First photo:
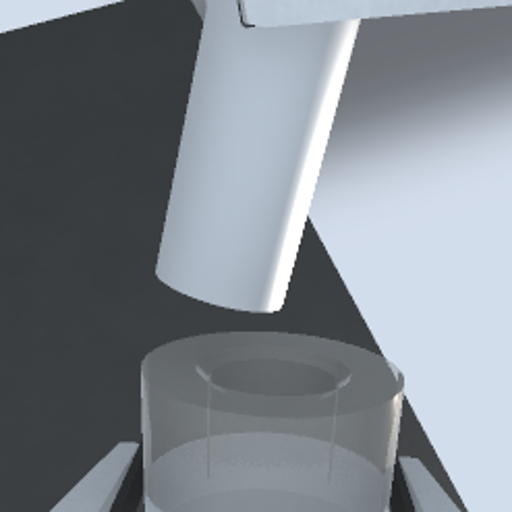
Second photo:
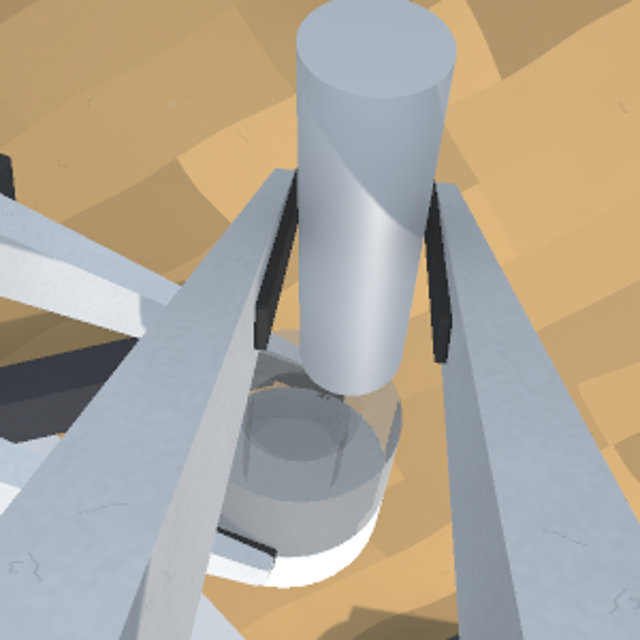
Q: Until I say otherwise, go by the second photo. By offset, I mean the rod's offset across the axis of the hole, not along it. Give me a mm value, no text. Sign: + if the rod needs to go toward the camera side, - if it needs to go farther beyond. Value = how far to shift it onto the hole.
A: 6
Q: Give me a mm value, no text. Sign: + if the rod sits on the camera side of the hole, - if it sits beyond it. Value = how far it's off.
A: -6
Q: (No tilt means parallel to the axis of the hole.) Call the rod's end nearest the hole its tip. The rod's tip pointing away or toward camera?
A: away
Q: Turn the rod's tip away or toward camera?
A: toward
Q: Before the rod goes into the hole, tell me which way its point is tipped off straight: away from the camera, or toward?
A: Away
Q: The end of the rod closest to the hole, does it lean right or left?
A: It leans right.
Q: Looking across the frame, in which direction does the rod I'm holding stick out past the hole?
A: To the right.
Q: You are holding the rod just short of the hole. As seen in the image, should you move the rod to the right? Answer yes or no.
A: No
